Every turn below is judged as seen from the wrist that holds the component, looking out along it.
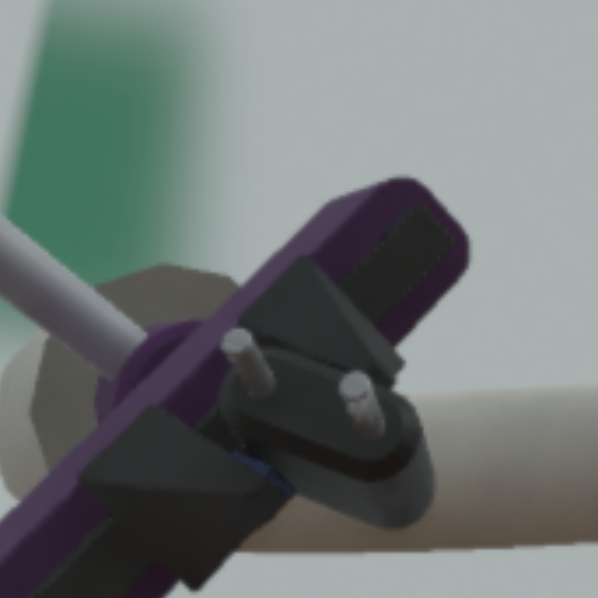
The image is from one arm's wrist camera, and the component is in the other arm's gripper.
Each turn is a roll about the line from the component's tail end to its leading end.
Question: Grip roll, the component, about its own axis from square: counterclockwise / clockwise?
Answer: Clockwise
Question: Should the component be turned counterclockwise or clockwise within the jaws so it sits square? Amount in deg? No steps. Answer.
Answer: Counterclockwise, 18°
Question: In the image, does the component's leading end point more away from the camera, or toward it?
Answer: Toward
